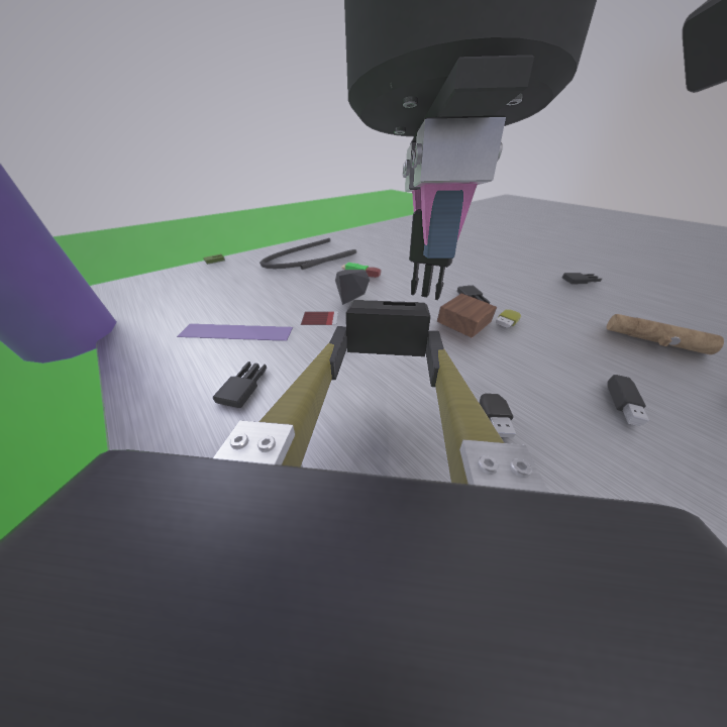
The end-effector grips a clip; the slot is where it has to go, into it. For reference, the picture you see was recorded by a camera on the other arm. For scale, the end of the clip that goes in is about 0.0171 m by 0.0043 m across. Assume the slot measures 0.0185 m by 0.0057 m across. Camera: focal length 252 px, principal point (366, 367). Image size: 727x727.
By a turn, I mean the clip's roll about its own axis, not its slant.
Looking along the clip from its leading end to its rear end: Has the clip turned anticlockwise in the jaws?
Yes
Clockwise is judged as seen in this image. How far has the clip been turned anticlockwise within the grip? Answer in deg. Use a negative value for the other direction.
-28
